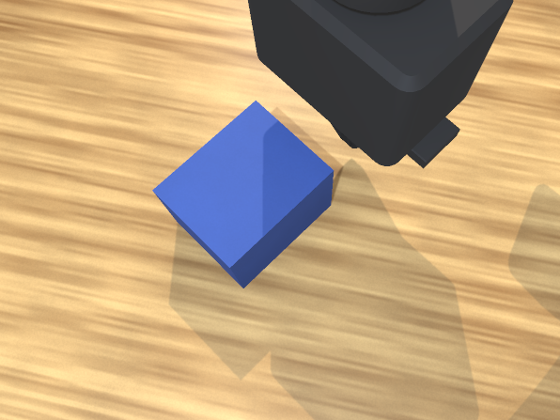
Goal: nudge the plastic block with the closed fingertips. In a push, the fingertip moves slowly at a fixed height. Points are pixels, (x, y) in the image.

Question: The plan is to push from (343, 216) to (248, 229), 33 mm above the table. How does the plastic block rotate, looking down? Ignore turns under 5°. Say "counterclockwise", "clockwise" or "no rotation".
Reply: clockwise
